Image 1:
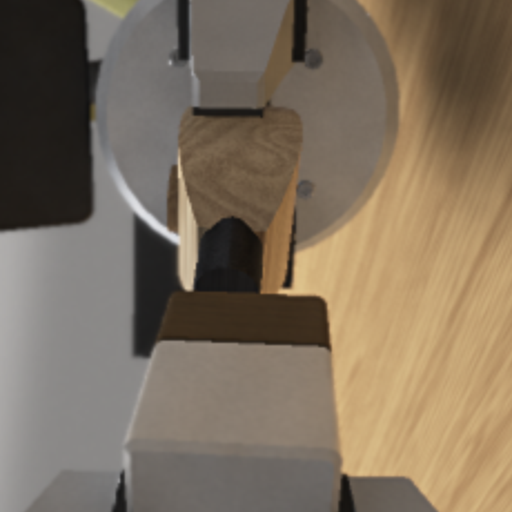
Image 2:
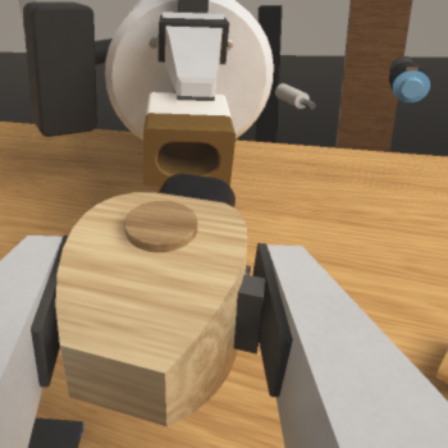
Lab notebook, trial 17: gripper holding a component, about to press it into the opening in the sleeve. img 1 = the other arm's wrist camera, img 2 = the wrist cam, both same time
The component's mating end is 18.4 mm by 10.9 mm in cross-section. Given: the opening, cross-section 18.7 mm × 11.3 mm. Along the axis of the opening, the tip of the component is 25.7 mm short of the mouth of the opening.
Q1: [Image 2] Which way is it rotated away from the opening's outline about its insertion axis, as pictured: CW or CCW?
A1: CCW
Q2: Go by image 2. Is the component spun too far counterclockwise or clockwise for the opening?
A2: Counterclockwise
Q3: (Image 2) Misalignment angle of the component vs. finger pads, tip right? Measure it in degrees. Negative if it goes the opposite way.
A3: 15.8
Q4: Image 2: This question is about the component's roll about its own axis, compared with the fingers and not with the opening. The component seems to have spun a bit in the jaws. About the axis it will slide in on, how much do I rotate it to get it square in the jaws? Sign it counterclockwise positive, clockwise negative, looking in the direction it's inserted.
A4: -3.0°
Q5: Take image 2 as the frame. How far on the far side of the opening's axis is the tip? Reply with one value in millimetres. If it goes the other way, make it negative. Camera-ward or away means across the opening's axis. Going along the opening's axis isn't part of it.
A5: -4.4
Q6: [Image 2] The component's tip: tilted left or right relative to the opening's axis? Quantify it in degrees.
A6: right, 15.7°
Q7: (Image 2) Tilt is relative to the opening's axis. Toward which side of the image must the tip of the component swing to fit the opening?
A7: Left
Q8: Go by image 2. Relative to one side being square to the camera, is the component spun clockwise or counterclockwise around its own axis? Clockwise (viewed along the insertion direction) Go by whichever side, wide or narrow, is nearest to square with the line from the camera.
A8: counterclockwise
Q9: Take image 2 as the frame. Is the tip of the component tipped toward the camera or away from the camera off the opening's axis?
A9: away
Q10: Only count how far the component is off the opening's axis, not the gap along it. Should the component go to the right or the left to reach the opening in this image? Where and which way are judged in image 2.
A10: The left
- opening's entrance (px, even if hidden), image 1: (246, 385)
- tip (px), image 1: (225, 309)
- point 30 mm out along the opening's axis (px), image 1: (254, 288)
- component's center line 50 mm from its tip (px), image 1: (242, 148)
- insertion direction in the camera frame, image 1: [-0.08, 0.47, -0.88]
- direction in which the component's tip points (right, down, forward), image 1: [-0.08, 0.69, -0.72]
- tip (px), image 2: (198, 193)
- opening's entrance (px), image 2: (188, 159)
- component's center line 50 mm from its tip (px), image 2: (121, 367)
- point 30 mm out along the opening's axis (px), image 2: (190, 219)
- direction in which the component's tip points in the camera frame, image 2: [0.30, -0.43, 0.85]
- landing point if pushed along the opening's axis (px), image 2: (195, 146)
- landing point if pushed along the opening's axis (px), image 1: (211, 395)
